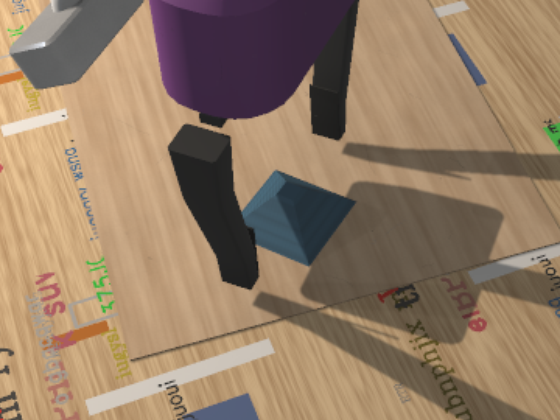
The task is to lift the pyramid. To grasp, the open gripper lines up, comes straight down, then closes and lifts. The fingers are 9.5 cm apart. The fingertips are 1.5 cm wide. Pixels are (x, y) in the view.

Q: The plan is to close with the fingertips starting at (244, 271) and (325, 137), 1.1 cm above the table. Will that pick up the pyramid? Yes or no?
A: No
